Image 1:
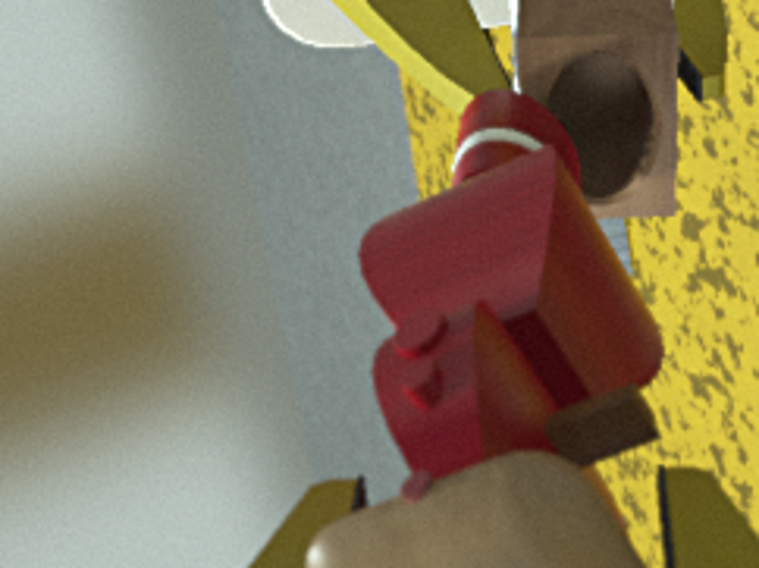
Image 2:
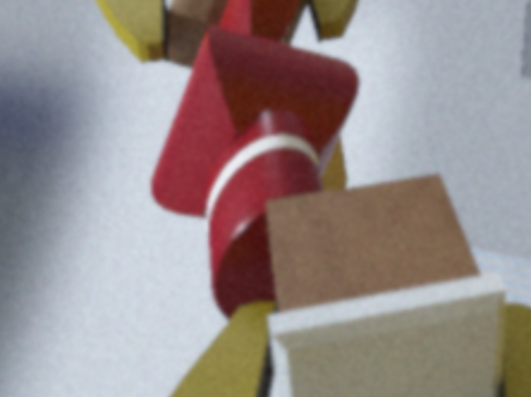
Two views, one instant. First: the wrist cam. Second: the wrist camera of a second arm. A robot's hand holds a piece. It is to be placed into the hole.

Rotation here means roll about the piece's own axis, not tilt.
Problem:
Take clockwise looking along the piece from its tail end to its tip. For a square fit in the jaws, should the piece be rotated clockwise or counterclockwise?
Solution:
Clockwise
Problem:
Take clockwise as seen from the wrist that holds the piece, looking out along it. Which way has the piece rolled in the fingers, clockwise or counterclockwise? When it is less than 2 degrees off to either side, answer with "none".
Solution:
Counterclockwise
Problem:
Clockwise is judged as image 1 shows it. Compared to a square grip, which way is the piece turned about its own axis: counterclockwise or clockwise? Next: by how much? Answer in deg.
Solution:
Counterclockwise, 25 degrees
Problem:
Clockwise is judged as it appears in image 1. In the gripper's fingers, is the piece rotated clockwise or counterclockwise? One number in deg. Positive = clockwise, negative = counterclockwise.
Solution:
-25
